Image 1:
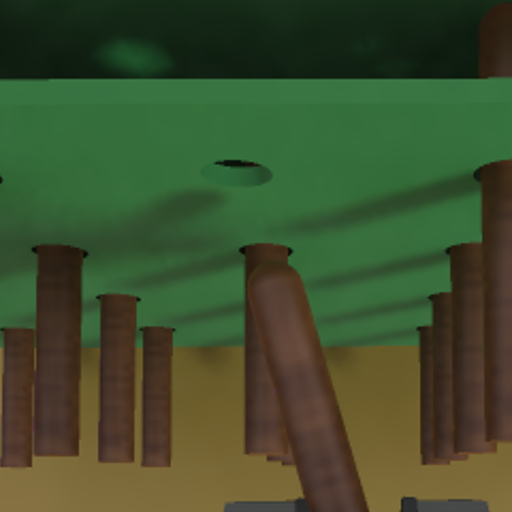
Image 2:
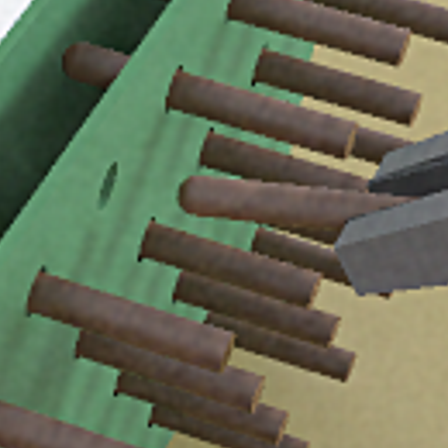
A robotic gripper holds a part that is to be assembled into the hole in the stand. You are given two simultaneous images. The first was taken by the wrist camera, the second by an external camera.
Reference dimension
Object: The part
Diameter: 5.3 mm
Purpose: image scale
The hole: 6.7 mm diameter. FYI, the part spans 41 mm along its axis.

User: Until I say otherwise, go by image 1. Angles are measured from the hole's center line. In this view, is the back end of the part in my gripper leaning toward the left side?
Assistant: No
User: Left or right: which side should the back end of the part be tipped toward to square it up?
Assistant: Left
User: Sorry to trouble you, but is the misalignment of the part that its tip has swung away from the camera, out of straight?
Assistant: Yes
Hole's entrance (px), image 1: (237, 174)
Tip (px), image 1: (268, 263)
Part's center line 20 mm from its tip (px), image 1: (327, 471)
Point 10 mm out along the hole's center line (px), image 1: (236, 279)
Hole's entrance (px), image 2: (107, 185)
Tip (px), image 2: (176, 193)
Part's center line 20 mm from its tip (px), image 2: (332, 210)
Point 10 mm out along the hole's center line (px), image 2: (180, 208)
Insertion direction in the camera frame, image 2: [-0.90, -0.34, 0.29]
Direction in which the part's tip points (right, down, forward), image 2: [-0.98, -0.13, 0.13]
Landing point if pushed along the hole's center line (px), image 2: (115, 174)
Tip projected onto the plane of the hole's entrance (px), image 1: (268, 174)
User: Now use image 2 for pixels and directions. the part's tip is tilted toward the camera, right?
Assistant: yes
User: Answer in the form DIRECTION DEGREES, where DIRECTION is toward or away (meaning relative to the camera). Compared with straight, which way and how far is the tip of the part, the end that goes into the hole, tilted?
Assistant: toward 12
